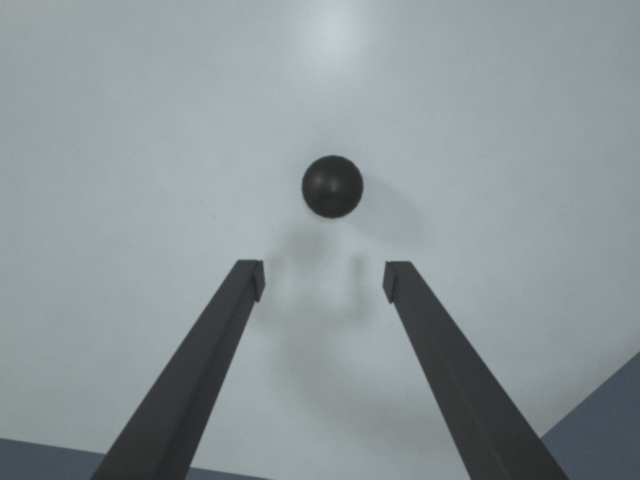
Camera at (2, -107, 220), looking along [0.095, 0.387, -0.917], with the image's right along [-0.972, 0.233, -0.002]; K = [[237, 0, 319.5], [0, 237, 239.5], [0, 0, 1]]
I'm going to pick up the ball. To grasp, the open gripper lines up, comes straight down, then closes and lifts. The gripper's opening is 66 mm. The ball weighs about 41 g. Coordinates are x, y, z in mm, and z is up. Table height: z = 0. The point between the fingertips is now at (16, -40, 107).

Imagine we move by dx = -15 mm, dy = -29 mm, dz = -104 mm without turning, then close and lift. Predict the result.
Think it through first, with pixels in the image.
Open fingertips: (294, 182) and (368, 182)
Their height above the table: 4 mm
Way in: clear.
The fingers overlap it by 47 mm from their tips.
Width at the pads: 49 mm
Once gripped, the pads press on it about 20° from head-on.
Weight: about 41 g
Center of mass: (332, 187), 1 mm horizontally from the middle of where it's gripped
The pads can hold that.
Answer: It's held firmly, and lifts cleanly.

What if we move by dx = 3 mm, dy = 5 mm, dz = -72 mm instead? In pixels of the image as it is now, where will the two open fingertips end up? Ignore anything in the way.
(282, 233) and (360, 234)

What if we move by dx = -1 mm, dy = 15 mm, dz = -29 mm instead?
(282, 269) and (378, 270)

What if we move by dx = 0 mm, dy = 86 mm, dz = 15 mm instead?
(303, 399) and (407, 400)

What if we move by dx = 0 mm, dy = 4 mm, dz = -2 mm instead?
(267, 276) and (383, 278)
